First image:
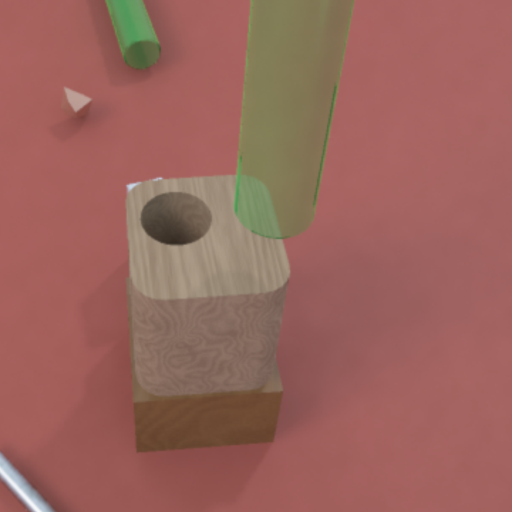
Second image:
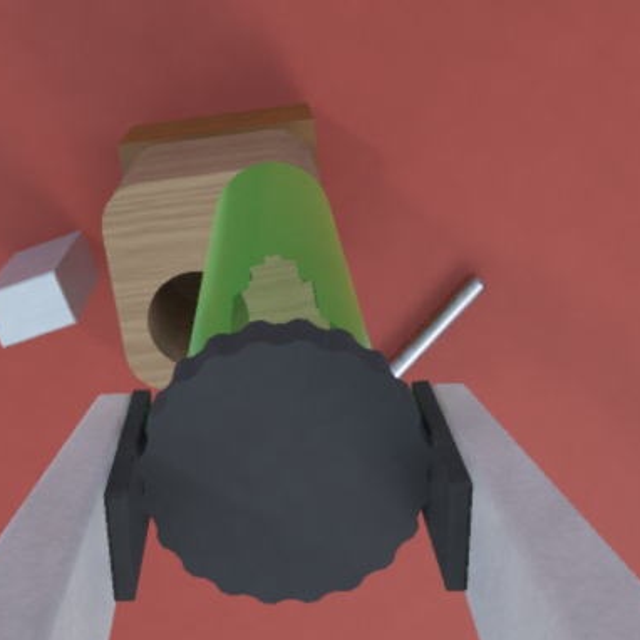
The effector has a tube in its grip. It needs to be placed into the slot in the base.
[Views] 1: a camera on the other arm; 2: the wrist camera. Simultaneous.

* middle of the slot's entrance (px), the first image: (176, 217)
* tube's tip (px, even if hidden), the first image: (273, 210)
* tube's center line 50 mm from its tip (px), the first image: (289, 92)
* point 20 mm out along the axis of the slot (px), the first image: (176, 180)
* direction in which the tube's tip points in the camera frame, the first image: [0.02, 0.77, 0.64]
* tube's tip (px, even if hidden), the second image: (272, 219)
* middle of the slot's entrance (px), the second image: (198, 320)
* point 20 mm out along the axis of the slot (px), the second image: (194, 346)
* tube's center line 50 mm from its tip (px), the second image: (275, 279)
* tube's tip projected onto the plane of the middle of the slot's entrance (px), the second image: (271, 196)
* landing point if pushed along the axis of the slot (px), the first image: (266, 260)

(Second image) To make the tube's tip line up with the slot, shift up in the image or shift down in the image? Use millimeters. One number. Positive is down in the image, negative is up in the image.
32.8

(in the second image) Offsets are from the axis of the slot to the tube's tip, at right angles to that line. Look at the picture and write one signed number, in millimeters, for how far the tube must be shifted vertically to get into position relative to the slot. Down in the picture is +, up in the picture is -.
+32.8 mm

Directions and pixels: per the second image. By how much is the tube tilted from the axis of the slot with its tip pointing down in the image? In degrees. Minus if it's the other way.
0
